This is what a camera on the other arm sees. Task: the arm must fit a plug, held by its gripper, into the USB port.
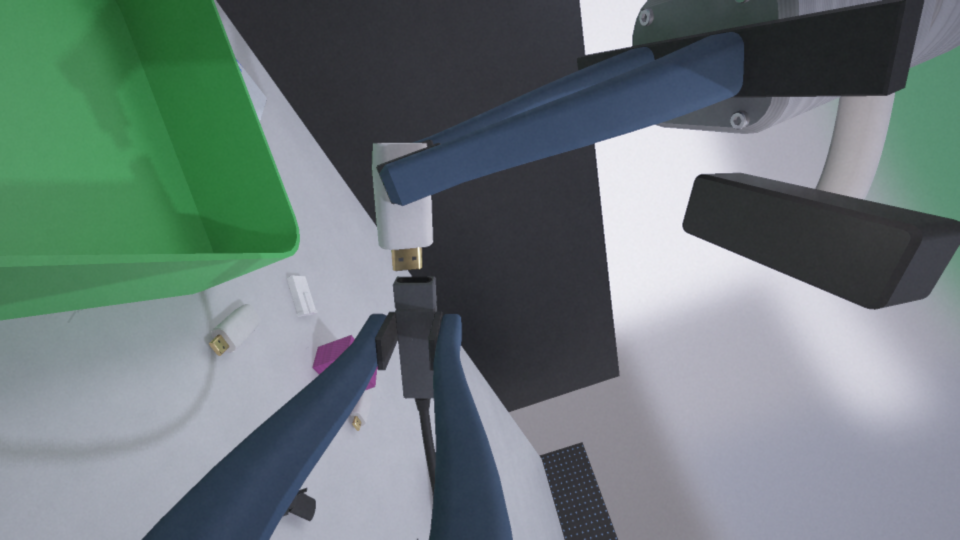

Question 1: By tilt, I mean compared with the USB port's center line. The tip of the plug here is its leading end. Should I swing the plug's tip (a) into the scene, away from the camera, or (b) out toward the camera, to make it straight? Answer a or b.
a

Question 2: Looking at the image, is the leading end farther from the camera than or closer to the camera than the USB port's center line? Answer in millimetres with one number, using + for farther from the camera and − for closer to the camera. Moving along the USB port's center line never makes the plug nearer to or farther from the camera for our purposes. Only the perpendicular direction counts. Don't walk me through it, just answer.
-2.2

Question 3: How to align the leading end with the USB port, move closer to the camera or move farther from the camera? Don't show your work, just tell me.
farther

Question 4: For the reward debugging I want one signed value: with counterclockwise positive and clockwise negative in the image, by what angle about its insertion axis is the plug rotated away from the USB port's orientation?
19.8°

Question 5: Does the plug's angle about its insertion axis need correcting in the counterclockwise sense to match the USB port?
No.

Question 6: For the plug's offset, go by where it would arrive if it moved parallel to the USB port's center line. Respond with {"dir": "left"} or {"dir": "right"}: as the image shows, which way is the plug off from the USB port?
{"dir": "left"}

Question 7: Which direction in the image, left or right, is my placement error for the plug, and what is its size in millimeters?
Left, 1.7 mm

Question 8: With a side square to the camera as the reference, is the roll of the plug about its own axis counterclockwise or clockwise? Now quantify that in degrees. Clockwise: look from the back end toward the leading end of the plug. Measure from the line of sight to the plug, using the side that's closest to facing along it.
counterclockwise, 8.5 degrees

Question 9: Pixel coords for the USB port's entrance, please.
[414, 279]

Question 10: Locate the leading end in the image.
[407, 269]

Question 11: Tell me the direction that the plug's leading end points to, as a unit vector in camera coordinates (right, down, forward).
[0.00, 0.94, 0.33]

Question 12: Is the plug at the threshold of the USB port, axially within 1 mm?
no

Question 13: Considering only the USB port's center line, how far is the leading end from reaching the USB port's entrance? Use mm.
4.5 mm

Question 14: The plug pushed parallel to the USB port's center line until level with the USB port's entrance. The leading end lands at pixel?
[408, 283]

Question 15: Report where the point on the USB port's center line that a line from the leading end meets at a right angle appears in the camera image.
[413, 265]
